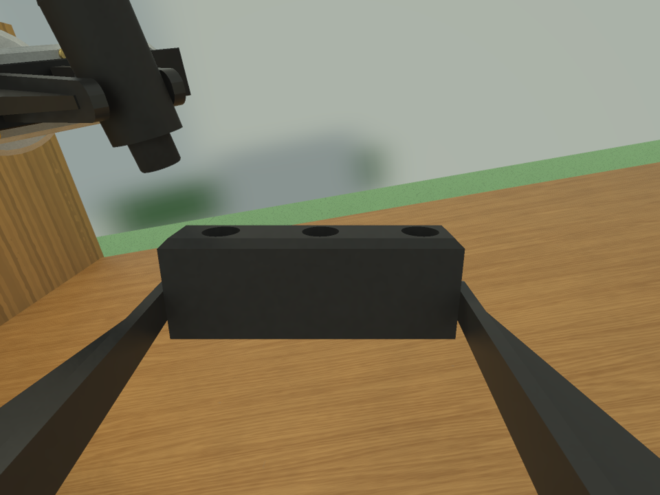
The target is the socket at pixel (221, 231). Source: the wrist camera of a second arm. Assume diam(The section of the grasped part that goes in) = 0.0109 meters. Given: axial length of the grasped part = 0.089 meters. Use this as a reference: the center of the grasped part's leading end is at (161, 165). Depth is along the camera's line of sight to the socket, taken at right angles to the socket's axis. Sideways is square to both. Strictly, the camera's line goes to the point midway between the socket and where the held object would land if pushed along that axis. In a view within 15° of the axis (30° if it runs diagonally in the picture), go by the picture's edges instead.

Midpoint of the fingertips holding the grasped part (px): (141, 94)
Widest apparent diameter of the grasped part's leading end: 40 px
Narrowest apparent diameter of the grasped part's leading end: 7 px
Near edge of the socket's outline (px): (222, 236)
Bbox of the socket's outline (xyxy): [201, 226, 240, 236]
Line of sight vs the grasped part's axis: 80 degrees
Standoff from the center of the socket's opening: 21 mm
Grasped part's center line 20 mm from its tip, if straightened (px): (150, 86)
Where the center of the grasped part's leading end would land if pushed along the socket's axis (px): (171, 239)
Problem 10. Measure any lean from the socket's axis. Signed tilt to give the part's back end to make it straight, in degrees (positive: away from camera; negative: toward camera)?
+6°
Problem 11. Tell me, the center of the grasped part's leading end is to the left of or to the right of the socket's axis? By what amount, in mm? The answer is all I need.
14 mm left
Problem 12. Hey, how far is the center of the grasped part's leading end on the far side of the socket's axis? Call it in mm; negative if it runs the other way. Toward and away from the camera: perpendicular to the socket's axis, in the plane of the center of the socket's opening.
-4
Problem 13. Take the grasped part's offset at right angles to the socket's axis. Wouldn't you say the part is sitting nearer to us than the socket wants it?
Yes
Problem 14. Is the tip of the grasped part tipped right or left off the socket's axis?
Right
